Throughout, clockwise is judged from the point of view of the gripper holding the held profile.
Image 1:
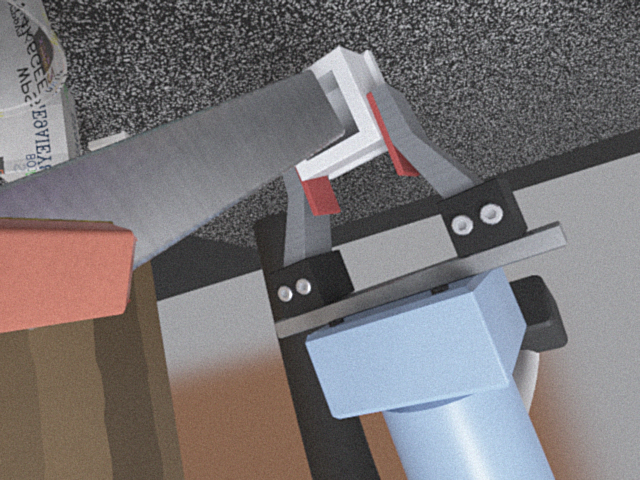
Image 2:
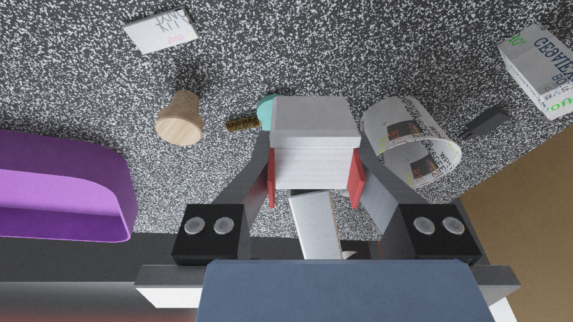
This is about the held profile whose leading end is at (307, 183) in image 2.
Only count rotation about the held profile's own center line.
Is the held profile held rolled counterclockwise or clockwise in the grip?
counterclockwise

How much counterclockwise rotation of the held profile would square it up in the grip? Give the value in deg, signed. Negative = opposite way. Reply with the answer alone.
-28.5

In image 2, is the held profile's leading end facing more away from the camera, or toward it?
toward
